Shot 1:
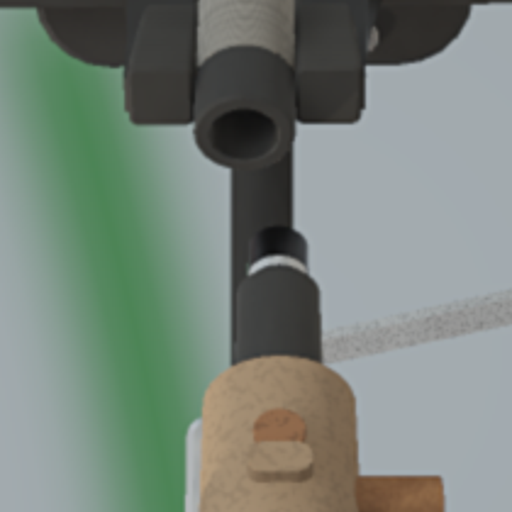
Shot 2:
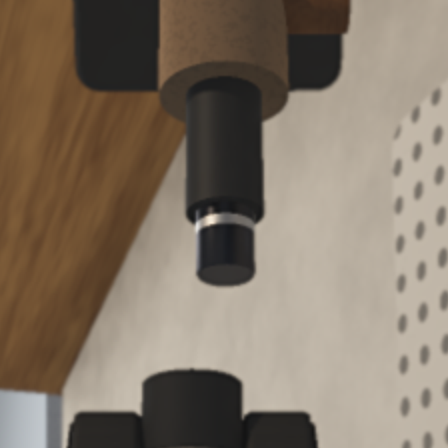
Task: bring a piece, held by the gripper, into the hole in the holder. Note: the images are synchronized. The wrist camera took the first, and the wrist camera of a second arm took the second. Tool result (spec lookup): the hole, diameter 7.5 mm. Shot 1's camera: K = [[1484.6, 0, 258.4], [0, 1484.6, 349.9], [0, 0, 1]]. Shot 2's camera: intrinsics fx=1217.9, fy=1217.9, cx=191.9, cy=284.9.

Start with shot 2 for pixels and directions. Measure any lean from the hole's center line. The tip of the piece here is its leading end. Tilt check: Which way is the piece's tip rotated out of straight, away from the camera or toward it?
The tip is rotated 3° toward the camera.
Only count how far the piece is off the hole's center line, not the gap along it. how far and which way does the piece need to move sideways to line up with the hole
4 mm left
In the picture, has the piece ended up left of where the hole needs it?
No
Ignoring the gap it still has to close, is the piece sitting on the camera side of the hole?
Yes
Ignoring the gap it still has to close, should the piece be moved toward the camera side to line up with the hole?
No
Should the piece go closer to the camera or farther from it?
Farther
